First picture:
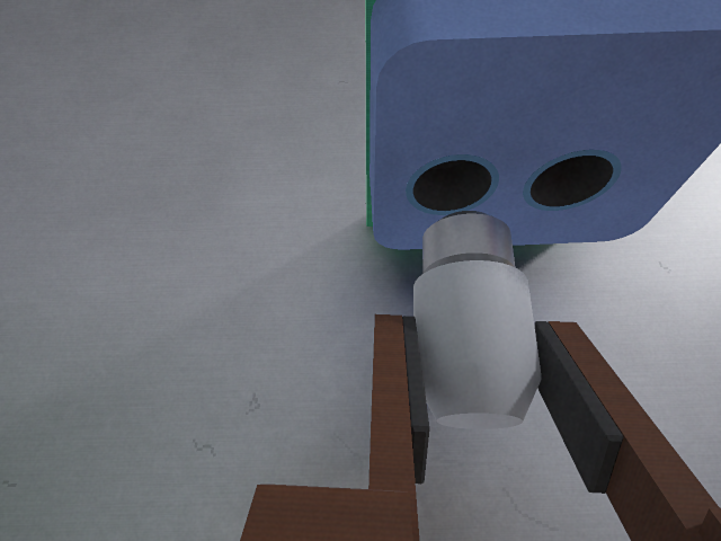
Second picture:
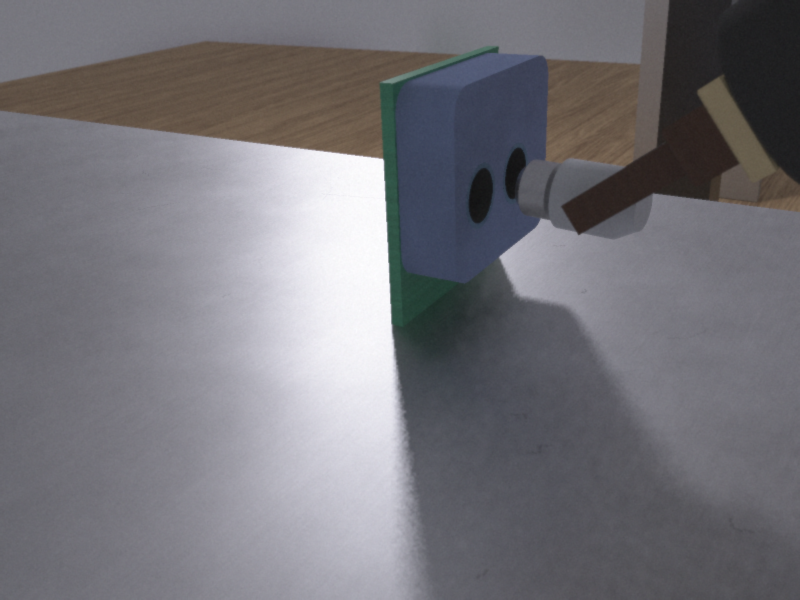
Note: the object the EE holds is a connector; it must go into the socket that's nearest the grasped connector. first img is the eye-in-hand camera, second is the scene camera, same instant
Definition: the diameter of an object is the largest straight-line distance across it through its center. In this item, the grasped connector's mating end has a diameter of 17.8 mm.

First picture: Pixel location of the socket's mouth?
(451, 187)

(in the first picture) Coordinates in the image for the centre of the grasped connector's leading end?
(465, 228)

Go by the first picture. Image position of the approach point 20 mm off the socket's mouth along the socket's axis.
(464, 260)

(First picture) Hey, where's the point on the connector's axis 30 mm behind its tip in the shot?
(475, 368)

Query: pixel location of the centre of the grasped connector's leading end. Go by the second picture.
(524, 186)

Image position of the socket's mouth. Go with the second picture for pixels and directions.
(480, 195)

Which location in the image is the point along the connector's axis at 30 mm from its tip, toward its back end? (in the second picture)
(613, 202)

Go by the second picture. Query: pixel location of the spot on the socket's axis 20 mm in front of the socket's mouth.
(537, 203)

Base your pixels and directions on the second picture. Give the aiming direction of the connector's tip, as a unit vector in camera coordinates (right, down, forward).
[-0.81, -0.23, 0.54]

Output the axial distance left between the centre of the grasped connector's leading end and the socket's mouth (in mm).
15.3 mm

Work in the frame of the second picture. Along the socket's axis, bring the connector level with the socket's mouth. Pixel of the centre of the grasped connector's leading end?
(480, 180)

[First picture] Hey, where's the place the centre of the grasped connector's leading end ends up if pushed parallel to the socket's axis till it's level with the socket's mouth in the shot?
(454, 172)

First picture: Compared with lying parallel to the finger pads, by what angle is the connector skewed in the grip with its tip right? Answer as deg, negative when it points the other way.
0

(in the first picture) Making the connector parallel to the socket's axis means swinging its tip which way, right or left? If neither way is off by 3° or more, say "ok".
Left

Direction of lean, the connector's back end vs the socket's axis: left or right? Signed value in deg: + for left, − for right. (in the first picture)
+5

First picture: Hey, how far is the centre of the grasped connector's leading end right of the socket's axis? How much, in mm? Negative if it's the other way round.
+1.3

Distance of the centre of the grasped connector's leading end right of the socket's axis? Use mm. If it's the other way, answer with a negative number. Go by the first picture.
+1.3

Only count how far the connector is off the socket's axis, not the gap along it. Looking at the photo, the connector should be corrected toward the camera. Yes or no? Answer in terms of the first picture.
No
